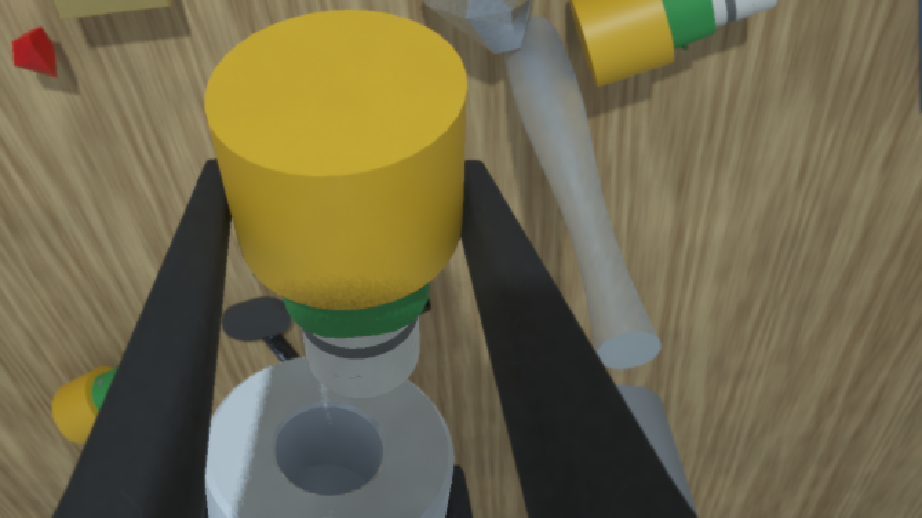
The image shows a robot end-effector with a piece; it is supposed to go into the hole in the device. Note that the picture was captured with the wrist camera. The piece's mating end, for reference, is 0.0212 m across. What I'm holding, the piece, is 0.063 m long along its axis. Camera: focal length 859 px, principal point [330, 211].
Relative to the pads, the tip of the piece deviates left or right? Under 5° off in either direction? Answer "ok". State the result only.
Right

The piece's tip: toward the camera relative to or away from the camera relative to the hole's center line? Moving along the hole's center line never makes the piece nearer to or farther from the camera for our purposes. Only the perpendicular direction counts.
Away

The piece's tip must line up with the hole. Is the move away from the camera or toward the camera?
Toward

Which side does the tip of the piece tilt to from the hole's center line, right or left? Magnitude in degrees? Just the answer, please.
6° right

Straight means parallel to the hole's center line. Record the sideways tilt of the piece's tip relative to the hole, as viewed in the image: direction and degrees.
Right, 6°

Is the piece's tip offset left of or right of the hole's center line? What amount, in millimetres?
5.6 mm right

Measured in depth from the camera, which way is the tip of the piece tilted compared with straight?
Away from the camera
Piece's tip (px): [362, 350]
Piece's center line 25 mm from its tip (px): [353, 265]
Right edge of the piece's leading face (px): [416, 350]
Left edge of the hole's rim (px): [275, 442]
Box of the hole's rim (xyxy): [275, 404, 383, 492]
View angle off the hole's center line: 38°
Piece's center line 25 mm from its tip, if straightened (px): [369, 246]
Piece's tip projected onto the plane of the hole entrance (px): [356, 443]
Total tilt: 12°
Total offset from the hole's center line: 5.7 mm
